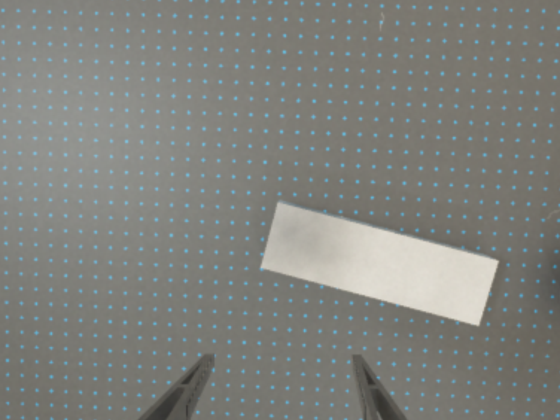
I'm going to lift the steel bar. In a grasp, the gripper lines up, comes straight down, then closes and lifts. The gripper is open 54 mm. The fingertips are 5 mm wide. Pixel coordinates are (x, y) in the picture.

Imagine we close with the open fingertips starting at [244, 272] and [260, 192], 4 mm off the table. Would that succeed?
No.
